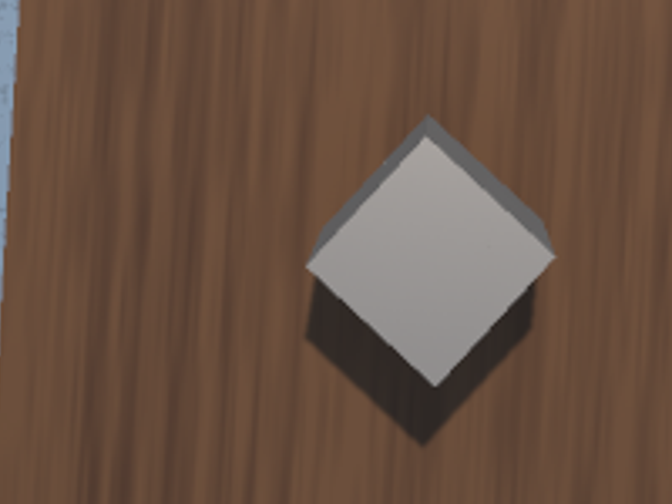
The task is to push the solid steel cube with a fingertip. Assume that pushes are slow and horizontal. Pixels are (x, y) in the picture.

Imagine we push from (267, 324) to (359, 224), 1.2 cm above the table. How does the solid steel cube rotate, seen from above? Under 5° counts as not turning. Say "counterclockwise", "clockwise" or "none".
clockwise
